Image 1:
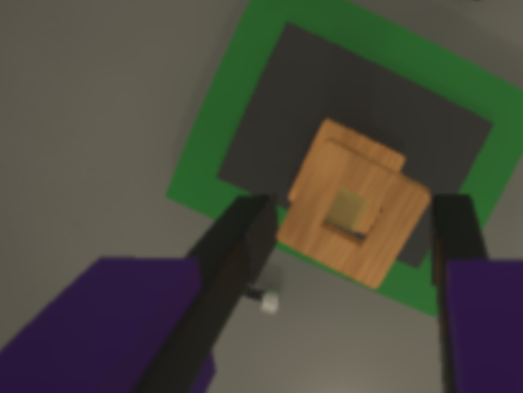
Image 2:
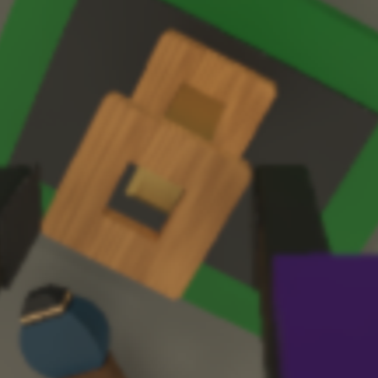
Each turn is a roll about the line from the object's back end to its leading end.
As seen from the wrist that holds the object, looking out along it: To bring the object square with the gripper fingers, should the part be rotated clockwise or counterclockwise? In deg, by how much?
counterclockwise, 29 degrees

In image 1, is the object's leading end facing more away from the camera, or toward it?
away

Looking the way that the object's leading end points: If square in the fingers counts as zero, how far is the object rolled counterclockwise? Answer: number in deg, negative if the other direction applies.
-29

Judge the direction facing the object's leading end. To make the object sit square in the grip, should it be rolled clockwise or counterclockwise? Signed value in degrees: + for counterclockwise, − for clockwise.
-29

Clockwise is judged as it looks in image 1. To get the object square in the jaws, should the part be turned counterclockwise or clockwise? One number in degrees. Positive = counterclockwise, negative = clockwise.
+29
